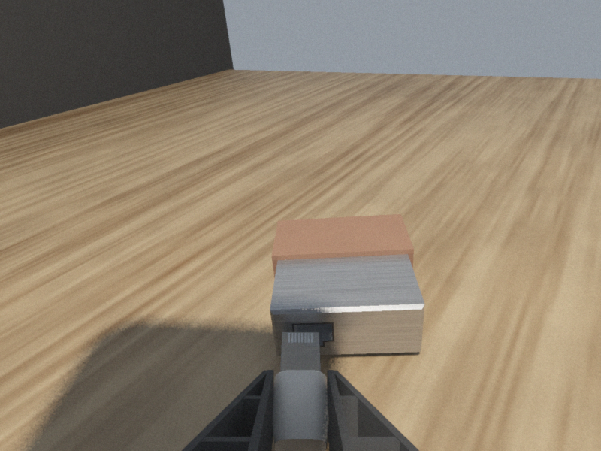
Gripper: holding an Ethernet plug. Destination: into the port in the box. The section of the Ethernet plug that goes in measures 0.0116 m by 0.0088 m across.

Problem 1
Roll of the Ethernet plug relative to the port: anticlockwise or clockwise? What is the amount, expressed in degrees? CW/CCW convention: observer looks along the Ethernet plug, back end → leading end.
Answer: 5° clockwise

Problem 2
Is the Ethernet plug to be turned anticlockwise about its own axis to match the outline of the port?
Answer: Yes

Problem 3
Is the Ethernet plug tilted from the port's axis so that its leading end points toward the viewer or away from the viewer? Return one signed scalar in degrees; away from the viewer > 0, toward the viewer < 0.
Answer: -9

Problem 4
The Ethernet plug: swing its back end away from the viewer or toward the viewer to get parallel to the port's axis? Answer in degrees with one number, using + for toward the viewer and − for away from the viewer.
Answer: 9

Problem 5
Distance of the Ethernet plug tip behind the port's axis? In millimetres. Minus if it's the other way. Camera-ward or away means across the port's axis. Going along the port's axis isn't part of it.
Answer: 0.5

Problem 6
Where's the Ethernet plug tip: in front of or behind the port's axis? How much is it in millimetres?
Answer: 0.5 mm behind

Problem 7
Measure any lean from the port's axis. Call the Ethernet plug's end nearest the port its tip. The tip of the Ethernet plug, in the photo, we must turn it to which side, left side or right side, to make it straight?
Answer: right

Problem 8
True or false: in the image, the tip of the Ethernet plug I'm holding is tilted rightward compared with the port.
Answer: False

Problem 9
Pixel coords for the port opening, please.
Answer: (313, 332)

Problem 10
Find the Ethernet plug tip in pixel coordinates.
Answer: (300, 338)

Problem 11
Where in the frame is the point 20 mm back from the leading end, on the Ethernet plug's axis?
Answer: (300, 397)

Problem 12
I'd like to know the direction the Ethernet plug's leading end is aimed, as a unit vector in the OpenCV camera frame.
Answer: [0.00, -0.63, 0.78]

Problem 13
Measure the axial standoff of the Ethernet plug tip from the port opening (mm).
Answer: 2.2

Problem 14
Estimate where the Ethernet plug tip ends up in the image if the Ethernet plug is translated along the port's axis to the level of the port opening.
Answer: (300, 333)

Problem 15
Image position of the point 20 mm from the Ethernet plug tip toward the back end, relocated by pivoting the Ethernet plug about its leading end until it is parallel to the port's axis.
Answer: (297, 390)
